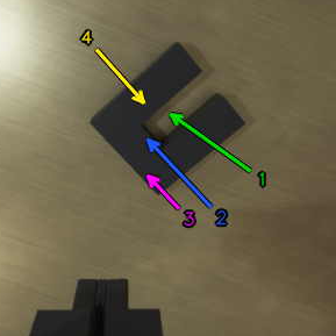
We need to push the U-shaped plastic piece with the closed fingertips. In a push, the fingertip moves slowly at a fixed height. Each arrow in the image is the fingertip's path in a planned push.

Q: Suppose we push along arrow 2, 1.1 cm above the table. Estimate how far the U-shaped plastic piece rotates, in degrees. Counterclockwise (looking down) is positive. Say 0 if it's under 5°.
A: -27
